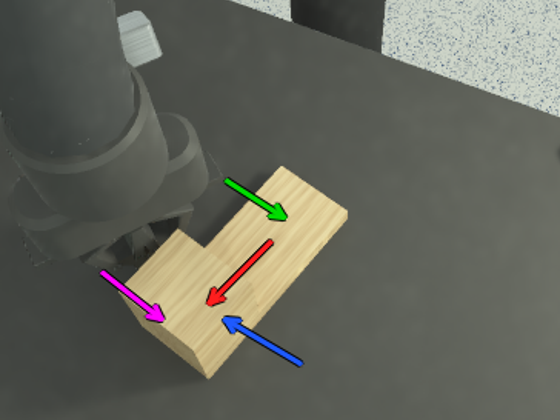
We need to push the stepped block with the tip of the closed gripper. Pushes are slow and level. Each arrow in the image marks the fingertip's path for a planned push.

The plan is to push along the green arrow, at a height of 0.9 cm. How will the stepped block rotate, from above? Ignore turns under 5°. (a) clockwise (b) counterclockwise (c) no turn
a
